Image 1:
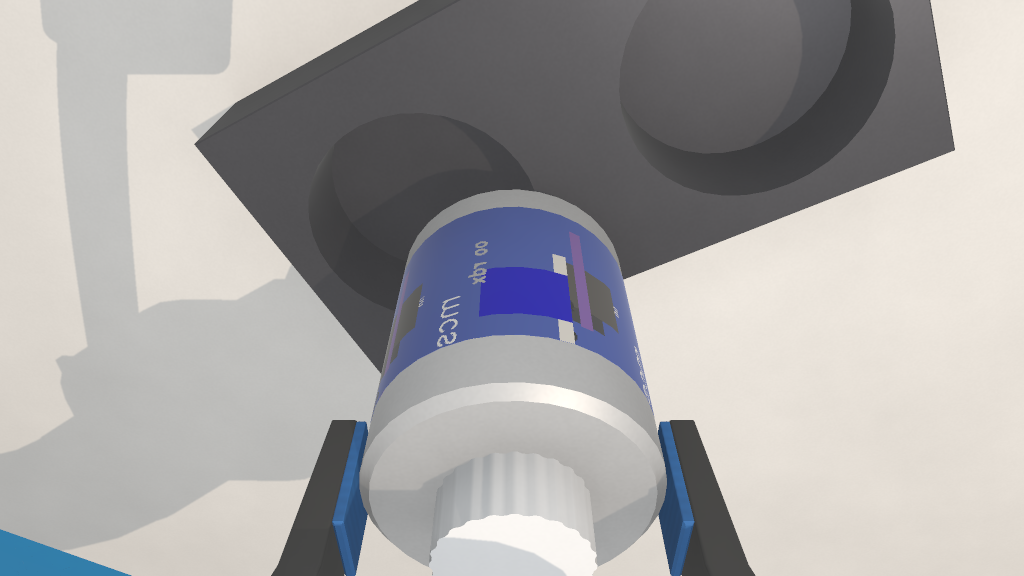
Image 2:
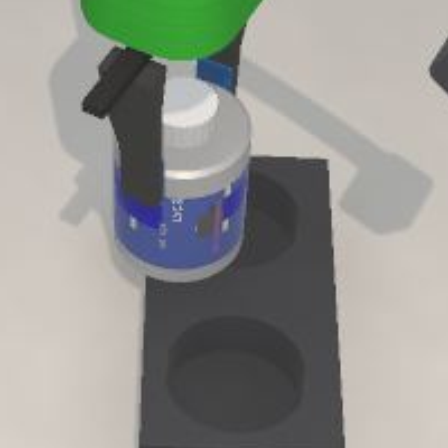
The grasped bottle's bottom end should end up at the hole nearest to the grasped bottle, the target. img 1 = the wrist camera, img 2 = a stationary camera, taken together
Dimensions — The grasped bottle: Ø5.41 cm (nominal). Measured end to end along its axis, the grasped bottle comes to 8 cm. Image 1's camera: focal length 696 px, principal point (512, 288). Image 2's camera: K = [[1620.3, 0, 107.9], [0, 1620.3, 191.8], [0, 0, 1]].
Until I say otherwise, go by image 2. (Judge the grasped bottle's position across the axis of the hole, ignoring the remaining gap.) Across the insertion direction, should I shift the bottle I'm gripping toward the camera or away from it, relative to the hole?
I should shift it away from the camera.

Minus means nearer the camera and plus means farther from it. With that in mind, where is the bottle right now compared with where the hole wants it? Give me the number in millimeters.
-13 mm

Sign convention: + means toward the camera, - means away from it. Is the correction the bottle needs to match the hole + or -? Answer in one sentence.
The correction is -.

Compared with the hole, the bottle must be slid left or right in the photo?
Right
